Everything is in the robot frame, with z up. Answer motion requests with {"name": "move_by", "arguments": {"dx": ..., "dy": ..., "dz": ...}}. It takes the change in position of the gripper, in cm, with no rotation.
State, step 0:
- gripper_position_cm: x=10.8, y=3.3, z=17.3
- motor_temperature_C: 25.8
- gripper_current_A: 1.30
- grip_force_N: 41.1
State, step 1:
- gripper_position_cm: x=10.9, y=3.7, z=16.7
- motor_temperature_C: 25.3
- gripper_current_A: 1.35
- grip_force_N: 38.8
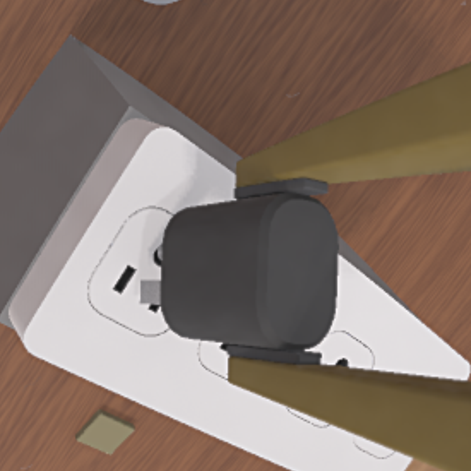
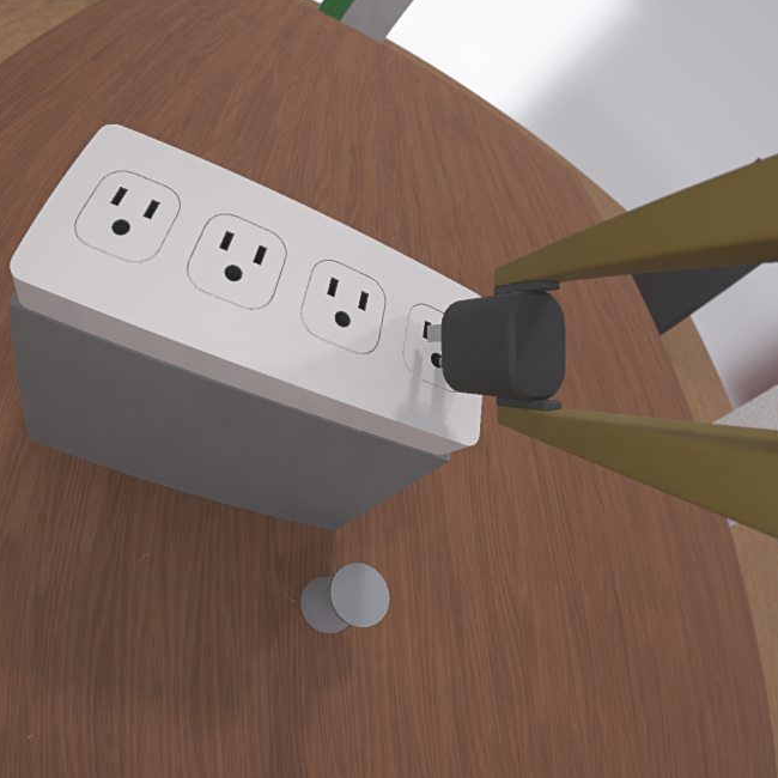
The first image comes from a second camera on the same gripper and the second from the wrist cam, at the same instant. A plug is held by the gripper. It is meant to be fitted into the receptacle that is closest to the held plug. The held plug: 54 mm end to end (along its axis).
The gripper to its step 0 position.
{"name": "move_by", "arguments": {"dx": -0.1, "dy": -0.4, "dz": 0.6}}

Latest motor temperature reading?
25.3 C
